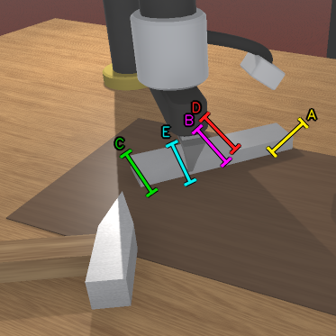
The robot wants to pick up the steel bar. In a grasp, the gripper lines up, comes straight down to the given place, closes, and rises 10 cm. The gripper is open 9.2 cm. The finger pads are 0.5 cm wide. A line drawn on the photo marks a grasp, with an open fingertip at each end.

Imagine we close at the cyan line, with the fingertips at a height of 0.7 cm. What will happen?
It swings in the fingers, since they grip too far from its center of mass.
